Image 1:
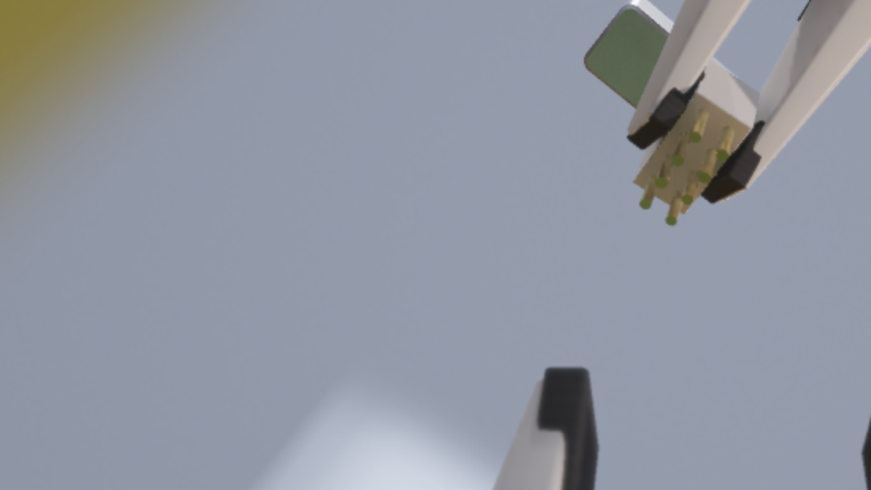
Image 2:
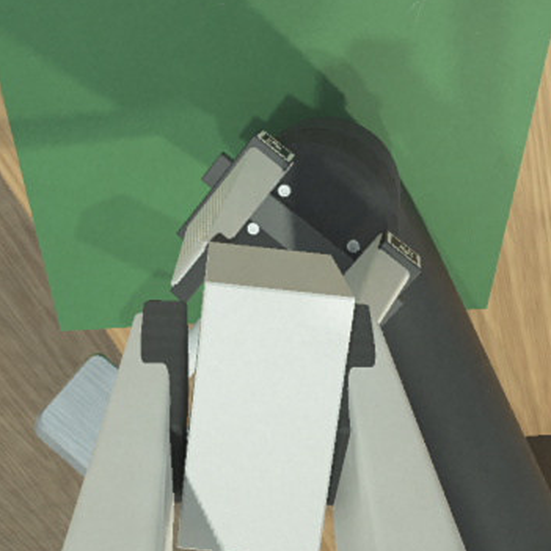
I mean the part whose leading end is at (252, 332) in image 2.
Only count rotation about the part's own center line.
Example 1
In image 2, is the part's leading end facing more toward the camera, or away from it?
away
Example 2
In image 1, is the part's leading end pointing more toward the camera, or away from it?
toward
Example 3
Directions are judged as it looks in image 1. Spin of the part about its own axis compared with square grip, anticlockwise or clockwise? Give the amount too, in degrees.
5 degrees anticlockwise
